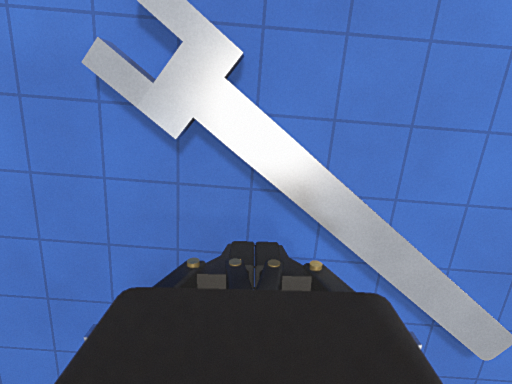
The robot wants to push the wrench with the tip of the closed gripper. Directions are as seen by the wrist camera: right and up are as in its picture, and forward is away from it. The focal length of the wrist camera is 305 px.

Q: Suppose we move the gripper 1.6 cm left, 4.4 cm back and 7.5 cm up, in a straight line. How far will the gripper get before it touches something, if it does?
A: All the way

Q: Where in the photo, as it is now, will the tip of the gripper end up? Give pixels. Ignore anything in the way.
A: (199, 47)
